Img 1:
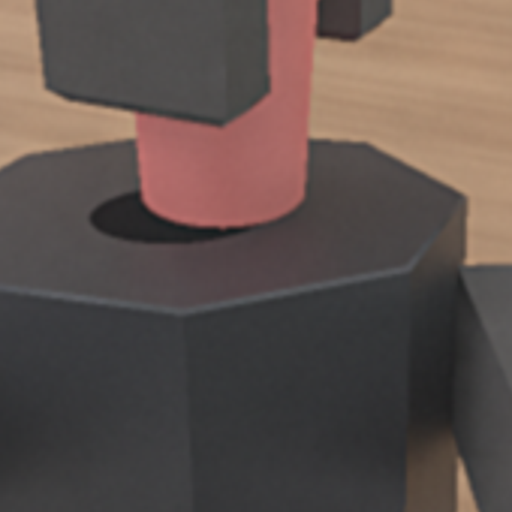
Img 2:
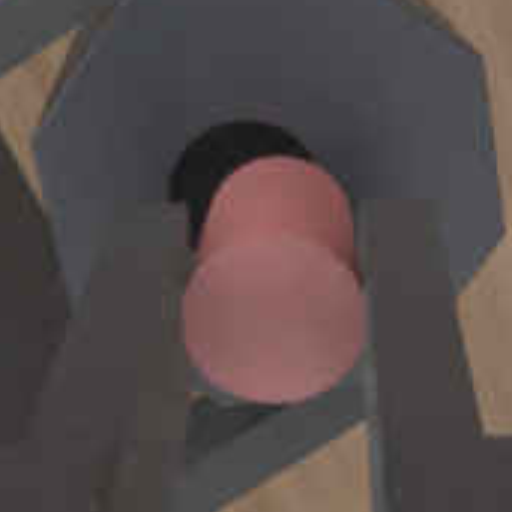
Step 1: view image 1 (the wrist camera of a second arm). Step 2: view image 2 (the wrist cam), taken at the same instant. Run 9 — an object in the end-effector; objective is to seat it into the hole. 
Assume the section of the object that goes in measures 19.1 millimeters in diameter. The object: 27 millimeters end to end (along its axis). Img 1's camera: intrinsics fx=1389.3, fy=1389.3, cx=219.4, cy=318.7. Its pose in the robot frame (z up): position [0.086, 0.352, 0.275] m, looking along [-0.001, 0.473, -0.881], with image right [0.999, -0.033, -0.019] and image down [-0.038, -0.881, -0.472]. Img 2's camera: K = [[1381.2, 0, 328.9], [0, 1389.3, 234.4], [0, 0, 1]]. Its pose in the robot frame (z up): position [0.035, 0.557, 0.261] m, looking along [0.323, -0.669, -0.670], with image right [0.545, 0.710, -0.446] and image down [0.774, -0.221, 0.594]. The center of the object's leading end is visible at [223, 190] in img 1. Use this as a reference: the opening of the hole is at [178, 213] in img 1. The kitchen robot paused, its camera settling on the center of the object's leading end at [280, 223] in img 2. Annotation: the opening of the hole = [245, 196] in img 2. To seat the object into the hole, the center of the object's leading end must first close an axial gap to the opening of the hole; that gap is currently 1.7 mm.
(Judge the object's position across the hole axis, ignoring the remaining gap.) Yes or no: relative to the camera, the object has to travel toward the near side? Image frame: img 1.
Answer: Yes

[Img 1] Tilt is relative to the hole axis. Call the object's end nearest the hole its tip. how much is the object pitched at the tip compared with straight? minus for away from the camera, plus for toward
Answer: -7°

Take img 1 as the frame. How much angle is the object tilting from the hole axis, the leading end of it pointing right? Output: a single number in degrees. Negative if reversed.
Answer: -1

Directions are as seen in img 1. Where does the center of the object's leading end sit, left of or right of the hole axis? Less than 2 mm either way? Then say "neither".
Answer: Right
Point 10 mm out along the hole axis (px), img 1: [174, 124]
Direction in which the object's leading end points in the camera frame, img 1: [0.02, 0.87, 0.50]
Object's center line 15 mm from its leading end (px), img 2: [276, 274]
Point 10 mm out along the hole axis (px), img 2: [248, 221]
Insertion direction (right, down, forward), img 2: [-0.09, -0.33, 0.94]
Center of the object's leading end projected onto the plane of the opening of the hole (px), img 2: [279, 219]
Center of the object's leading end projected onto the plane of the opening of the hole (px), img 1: [223, 205]

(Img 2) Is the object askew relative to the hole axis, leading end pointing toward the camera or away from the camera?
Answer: Toward

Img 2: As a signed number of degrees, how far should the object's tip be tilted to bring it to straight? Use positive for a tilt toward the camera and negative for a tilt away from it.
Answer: -4°
